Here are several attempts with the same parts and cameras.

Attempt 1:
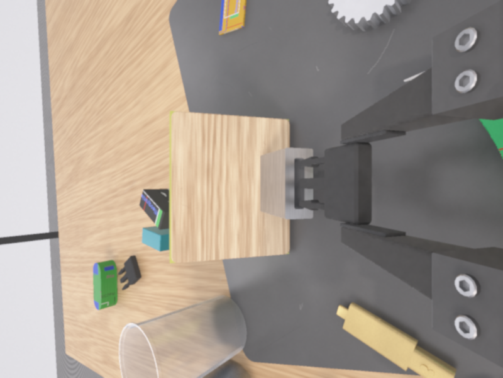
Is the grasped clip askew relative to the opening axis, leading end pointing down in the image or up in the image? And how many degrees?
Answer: 0°
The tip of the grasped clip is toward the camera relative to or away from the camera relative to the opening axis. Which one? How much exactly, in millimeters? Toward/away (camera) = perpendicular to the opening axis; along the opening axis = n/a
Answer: 0.0 mm
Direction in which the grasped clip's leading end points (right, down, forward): [-0.30, 0.00, 0.96]

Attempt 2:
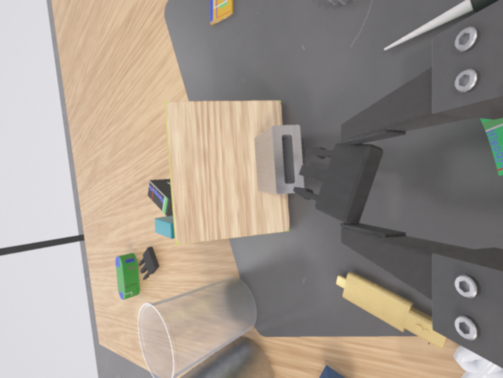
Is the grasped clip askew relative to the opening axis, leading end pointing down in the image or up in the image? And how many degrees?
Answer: Up, 9°
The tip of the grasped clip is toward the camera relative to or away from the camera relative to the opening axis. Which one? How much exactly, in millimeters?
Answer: Away, 2.7 mm
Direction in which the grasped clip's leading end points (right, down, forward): [-0.29, -0.15, 0.94]

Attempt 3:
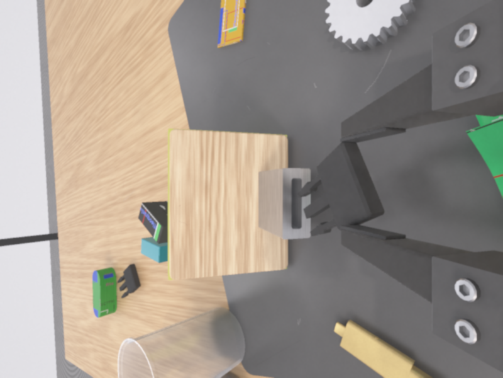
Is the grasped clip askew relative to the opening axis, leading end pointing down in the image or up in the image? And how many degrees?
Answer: Down, 21°
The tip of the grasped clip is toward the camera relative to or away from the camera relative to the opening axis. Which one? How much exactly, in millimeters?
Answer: Away, 3.0 mm
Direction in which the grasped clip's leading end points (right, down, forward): [-0.24, 0.37, 0.89]

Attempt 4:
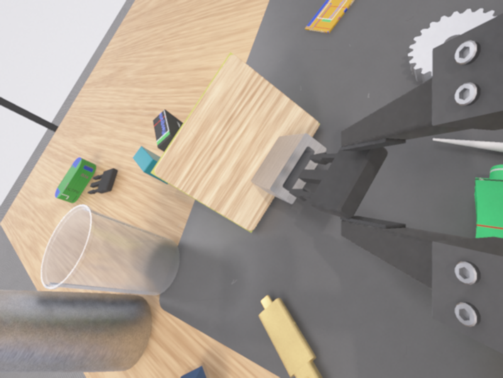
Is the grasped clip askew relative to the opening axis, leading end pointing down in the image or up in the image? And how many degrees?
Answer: Down, 3°
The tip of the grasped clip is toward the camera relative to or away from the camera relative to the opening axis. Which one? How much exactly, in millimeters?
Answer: Toward, 2.3 mm
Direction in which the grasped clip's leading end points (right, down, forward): [-0.30, -0.06, 0.95]

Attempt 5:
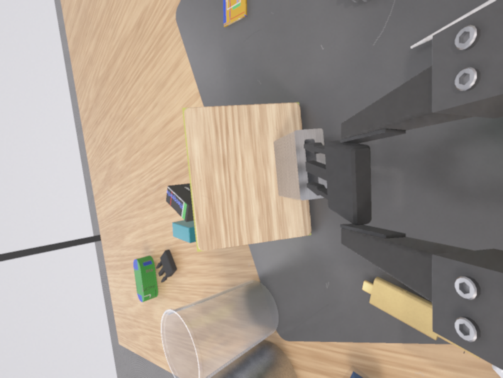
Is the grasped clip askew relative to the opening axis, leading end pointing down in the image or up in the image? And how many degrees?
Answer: Up, 12°
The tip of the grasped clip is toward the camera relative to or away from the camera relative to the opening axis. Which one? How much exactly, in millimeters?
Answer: Toward, 4.0 mm
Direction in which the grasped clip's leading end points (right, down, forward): [-0.22, -0.22, 0.95]

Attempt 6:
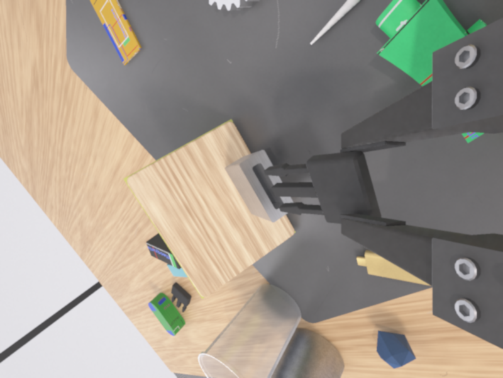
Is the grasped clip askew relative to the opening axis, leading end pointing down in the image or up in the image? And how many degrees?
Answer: Down, 2°
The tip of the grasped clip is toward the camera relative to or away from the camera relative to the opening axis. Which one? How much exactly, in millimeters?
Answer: Toward, 2.3 mm
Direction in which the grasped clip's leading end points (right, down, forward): [-0.67, 0.01, 0.74]

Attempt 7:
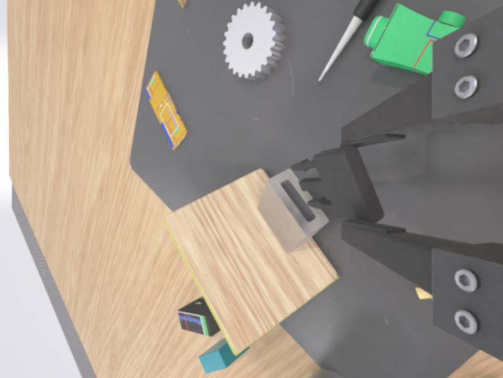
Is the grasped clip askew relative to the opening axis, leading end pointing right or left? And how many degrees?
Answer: Left, 10°
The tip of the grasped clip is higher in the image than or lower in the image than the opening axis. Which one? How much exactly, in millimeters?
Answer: Higher, 2.8 mm
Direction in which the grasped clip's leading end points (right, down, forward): [-0.30, 0.00, 0.96]
